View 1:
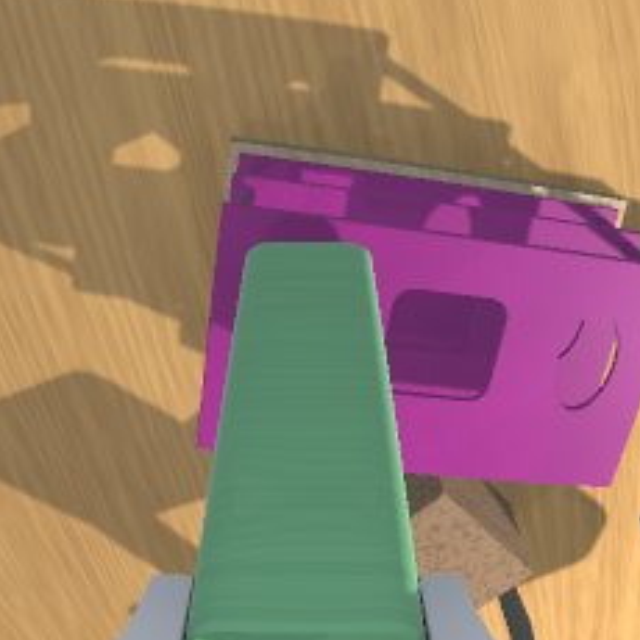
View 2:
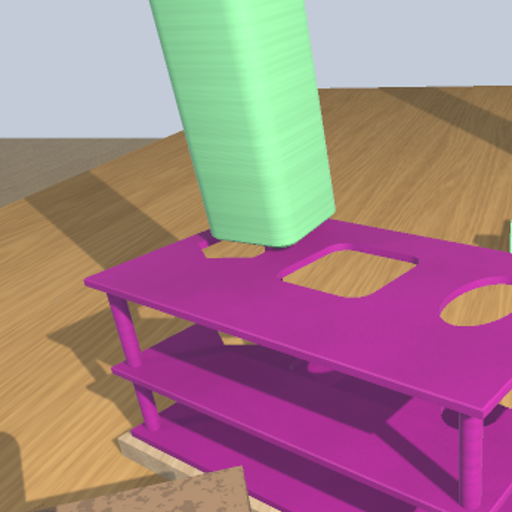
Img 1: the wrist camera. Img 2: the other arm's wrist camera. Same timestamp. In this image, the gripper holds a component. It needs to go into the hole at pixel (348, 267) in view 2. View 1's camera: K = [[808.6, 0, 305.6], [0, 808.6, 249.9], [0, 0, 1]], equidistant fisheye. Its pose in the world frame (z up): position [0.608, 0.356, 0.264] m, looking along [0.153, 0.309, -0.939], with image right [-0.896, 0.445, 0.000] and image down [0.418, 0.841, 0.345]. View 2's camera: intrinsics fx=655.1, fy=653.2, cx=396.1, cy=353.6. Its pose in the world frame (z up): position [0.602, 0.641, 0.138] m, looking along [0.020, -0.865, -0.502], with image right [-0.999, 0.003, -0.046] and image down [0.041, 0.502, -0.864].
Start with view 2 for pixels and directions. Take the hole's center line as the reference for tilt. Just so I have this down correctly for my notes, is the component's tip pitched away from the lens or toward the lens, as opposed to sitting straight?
Away

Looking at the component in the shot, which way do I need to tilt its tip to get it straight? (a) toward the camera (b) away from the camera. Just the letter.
a

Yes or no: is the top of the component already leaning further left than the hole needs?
yes

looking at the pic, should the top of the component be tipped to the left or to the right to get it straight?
right

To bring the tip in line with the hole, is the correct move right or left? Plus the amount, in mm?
20.8 mm right

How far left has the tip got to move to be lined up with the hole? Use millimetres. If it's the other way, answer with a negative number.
-20.8

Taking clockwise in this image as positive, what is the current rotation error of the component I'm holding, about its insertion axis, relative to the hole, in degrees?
-8°

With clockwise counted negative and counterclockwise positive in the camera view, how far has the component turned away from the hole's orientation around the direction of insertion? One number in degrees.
+8°

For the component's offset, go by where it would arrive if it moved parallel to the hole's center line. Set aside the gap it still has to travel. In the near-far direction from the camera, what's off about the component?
It's too far from the camera.
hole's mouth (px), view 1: x=442, y=347
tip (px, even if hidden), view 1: x=308, y=297
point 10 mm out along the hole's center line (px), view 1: x=448, y=364
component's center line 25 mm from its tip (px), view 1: x=308, y=347
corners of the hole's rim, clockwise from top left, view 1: x=395, y=285, x=512, y=300, x=484, y=403, x=374, y=391
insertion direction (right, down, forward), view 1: [0.00, -0.34, 0.94]
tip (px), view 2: x=275, y=224
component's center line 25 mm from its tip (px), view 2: x=259, y=148
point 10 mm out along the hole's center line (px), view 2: x=345, y=235
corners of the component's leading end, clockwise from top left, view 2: x=209, y=238, x=264, y=202, x=338, y=210, x=287, y=249
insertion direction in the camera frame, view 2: [0.05, 0.86, 0.50]
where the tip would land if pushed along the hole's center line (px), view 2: x=276, y=234
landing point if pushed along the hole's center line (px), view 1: x=308, y=292

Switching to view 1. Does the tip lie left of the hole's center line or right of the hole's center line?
left

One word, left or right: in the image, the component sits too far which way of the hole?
left
